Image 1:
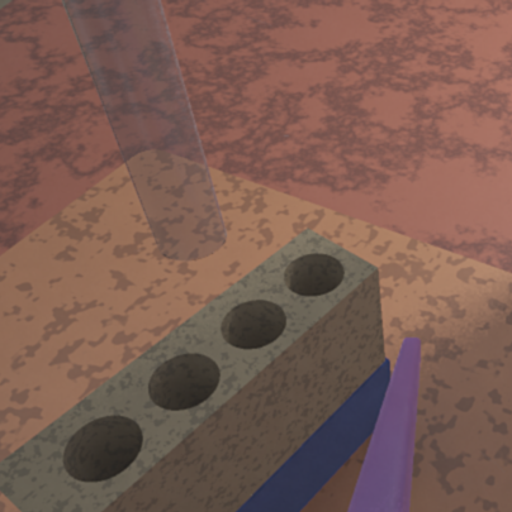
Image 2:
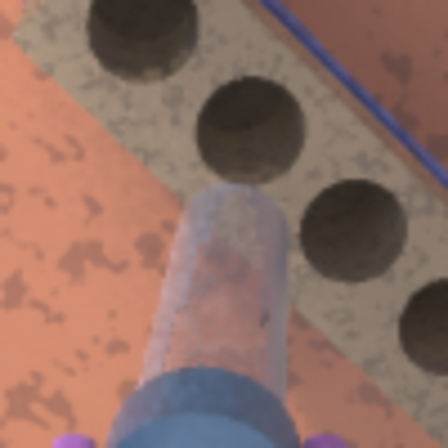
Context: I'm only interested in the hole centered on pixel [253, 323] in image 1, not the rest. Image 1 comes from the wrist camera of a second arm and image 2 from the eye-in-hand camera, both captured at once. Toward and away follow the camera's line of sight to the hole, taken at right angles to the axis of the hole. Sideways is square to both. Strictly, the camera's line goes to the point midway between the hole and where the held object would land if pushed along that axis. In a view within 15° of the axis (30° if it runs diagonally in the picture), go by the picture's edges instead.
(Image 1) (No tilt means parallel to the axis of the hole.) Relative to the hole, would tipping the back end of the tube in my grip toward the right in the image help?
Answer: No
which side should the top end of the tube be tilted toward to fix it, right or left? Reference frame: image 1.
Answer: left
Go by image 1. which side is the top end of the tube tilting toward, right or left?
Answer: right
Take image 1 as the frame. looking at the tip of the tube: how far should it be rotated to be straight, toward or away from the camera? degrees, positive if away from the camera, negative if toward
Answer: +5°
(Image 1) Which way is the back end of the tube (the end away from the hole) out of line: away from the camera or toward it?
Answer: Away from the camera
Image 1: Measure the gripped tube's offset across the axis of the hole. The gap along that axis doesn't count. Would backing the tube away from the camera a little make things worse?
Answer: Yes
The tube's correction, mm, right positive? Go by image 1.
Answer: 8.9 mm
